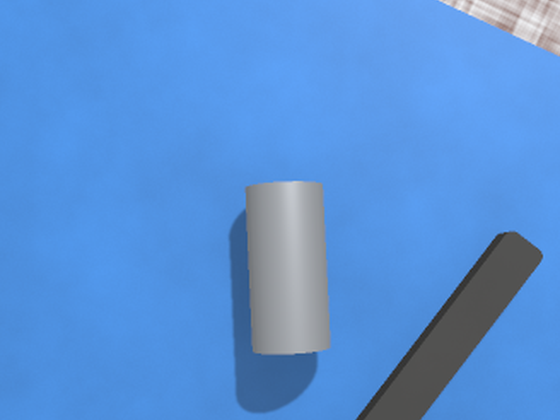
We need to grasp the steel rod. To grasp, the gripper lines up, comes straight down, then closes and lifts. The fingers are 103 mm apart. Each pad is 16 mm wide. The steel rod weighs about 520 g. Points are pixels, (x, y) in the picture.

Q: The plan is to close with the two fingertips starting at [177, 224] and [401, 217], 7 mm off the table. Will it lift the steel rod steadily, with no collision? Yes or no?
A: Yes
